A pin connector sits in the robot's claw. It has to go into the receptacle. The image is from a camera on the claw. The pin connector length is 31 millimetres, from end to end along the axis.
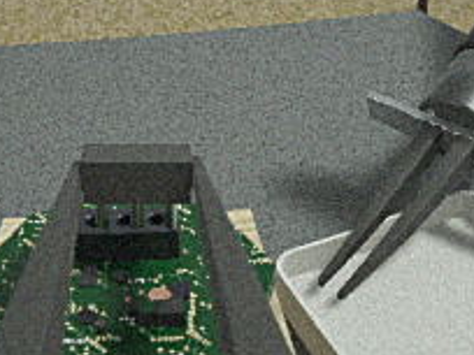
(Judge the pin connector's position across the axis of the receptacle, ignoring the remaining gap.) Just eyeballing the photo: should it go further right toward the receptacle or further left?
It should go further left.
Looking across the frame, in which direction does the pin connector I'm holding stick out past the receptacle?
To the right.
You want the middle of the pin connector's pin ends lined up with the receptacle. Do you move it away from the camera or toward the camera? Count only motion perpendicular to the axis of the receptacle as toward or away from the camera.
Away
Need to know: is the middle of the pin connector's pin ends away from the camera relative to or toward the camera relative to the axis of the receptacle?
Toward
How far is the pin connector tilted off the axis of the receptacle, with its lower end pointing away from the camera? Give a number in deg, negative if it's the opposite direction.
-2
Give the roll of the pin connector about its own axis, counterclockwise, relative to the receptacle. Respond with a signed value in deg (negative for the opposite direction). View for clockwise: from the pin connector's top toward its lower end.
0
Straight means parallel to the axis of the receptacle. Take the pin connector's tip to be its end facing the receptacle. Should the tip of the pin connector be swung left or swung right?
It should be swung right.
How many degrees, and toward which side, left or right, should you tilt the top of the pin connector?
3 degrees, left
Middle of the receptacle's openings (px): (125, 219)
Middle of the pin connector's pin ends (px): (137, 225)
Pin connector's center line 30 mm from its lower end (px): (136, 155)
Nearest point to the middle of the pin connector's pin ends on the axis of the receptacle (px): (124, 204)
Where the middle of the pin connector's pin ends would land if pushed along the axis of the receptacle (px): (138, 241)
